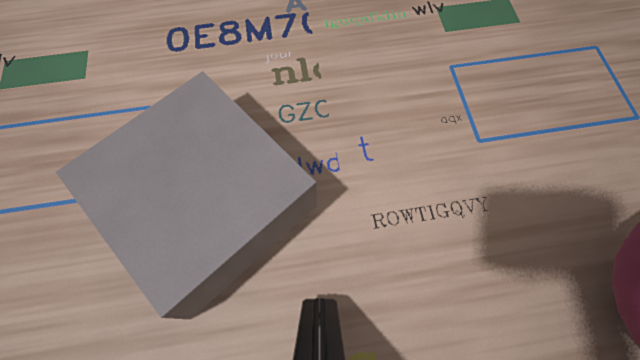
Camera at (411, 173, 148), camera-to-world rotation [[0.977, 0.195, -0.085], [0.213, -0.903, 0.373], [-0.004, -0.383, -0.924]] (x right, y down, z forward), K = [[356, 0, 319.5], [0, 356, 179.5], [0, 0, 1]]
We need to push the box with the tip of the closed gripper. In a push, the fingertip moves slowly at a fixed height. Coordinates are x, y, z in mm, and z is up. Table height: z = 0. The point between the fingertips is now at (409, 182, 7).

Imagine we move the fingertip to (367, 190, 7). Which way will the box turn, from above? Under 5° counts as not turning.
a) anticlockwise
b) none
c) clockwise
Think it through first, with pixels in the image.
The push goes from (319, 302) to (222, 256).
In the image, it goes mostly left.
The center of mass is at (196, 190). Projected to the push's height, it's at (201, 195).
The push's line passes below the center of mass.
Pushing left, below the center of mass, turns it clockwise.
Answer: c
